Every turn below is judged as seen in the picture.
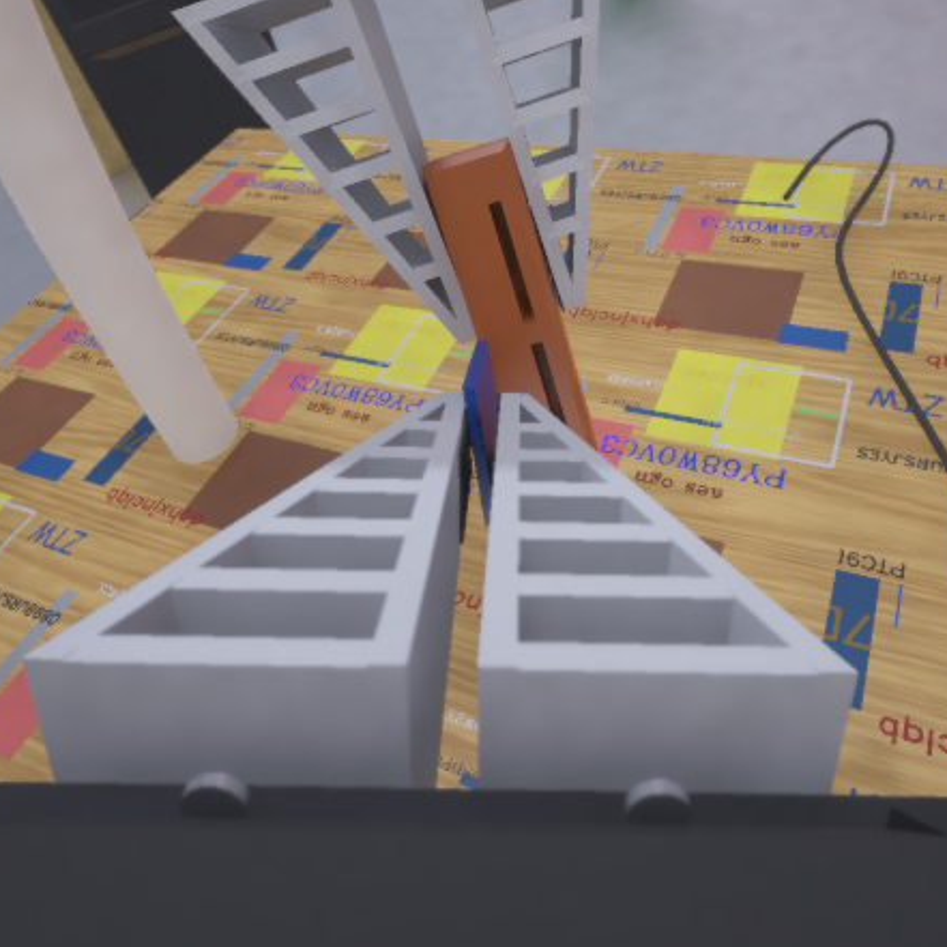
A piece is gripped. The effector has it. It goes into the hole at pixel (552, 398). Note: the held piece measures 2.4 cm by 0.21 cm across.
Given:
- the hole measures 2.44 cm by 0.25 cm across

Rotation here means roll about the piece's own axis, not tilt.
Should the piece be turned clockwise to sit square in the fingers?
Yes

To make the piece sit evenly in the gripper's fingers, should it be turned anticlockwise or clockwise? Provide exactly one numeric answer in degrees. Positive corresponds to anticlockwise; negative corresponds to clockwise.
-9
